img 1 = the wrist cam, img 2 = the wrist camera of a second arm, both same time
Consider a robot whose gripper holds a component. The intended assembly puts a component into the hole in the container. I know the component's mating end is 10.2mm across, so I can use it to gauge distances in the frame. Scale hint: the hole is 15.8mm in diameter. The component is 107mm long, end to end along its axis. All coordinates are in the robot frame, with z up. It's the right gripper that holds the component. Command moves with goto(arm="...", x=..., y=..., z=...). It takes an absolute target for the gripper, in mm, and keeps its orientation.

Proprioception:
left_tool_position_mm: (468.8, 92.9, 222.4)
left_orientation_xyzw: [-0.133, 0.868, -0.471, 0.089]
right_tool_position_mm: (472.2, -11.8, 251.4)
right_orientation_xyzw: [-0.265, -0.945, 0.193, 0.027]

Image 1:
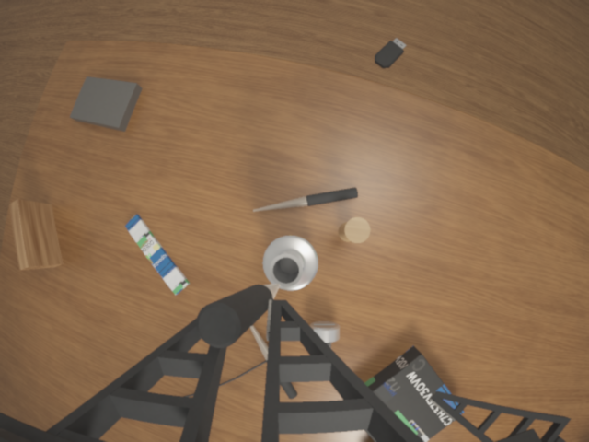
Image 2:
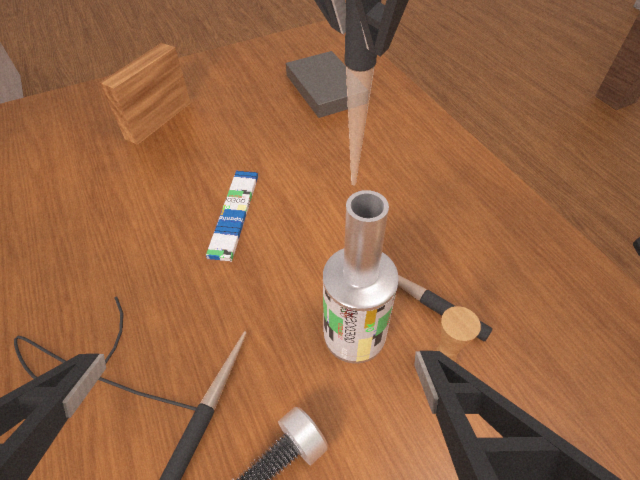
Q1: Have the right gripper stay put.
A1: goto(arm="right", x=472.2, y=-11.8, z=251.4)
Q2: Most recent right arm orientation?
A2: [-0.265, -0.945, 0.193, 0.027]
